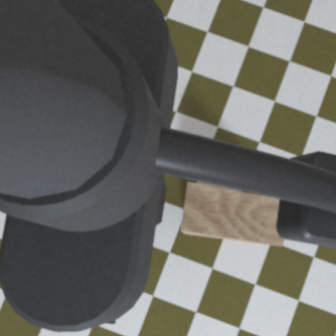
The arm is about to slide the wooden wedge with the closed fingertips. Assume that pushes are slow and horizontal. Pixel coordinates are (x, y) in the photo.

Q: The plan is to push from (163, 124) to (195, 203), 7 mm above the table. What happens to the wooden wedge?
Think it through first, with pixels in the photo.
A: In the photo, it goes mostly down.
The center of mass is at (223, 214).
The push's line passes left of the center of mass.
Pushing down, left of the center of mass, turns it counterclockwise.
Answer: It slides, and turns counterclockwise by about 30° (seen from above).
